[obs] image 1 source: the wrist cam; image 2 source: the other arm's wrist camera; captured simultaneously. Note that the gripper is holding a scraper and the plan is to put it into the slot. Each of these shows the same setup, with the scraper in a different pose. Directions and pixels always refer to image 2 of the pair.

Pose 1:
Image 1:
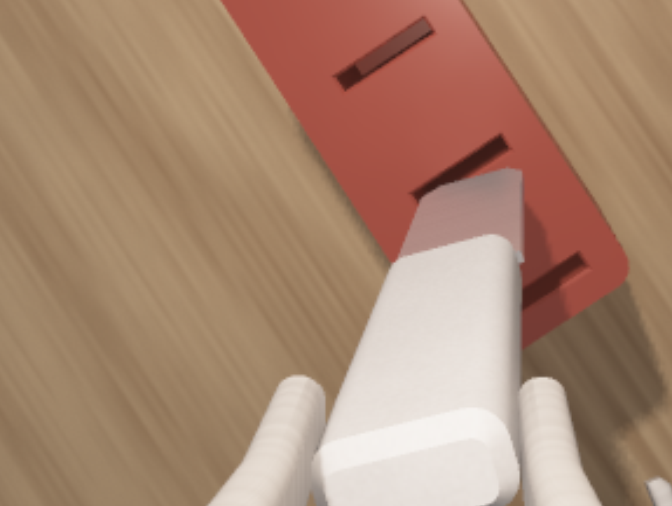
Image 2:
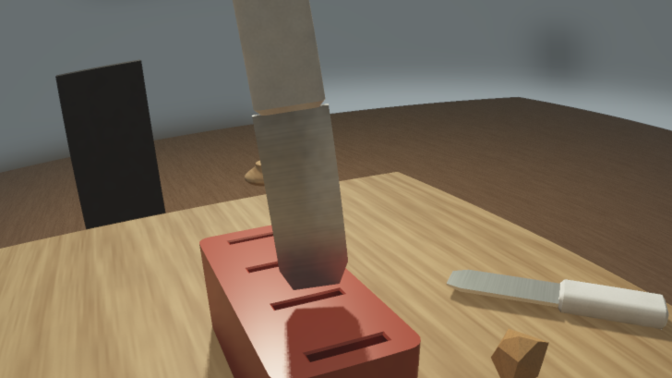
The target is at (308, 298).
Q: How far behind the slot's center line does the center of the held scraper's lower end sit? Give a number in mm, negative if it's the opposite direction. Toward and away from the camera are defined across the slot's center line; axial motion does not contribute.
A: -1

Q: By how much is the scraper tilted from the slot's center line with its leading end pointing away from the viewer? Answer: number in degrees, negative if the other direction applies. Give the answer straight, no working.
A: 2

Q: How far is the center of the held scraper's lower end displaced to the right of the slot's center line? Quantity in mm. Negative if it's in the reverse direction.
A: 3
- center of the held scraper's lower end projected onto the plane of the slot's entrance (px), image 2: (317, 299)

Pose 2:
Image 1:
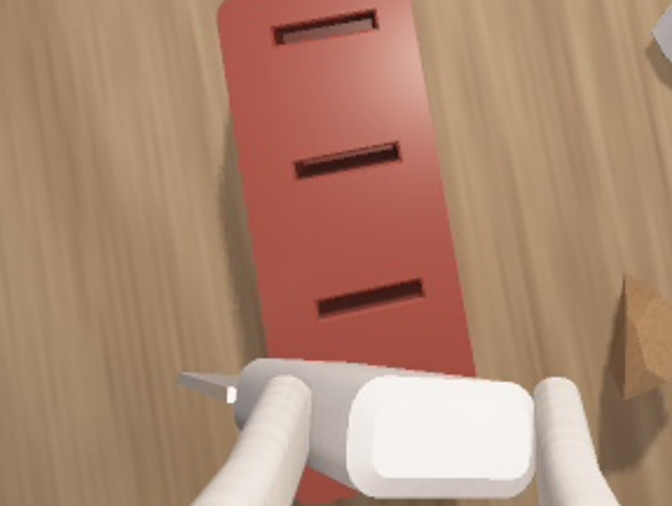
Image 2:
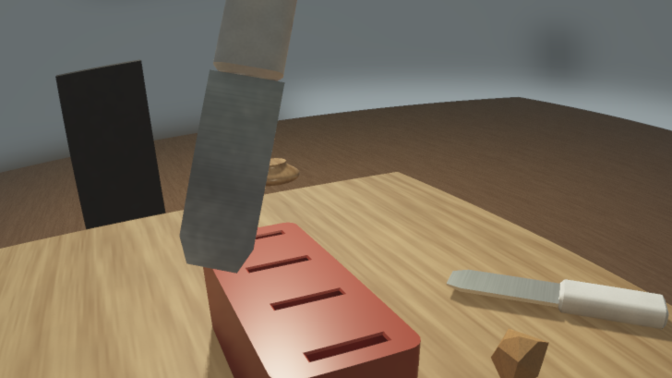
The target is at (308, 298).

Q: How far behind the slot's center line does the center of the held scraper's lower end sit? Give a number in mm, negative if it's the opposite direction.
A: -12

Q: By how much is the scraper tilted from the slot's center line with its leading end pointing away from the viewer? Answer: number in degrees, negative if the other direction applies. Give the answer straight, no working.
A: -15

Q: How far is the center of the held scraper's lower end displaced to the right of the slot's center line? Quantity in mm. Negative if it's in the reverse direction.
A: -30
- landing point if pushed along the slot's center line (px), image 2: (220, 325)
